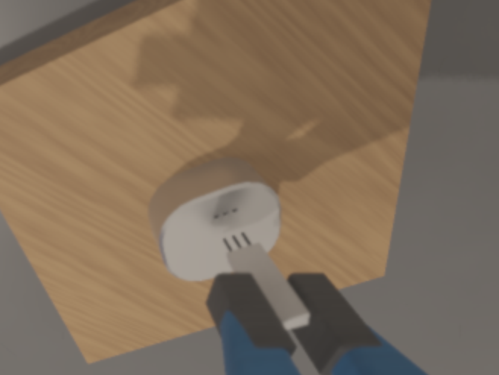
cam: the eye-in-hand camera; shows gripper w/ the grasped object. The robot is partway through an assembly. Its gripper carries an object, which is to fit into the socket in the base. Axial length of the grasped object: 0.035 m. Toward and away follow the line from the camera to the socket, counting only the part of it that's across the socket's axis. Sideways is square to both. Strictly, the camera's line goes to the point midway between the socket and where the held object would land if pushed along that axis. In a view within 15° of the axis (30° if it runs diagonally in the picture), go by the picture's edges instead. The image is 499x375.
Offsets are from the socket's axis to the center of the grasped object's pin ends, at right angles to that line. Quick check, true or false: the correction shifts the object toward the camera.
True
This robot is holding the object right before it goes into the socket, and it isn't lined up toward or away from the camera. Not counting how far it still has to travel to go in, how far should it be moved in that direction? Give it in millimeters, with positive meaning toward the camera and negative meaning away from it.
+6 mm
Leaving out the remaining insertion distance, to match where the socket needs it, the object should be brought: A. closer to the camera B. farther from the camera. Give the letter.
A
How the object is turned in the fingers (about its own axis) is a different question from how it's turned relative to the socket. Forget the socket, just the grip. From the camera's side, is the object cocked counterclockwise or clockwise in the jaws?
counterclockwise
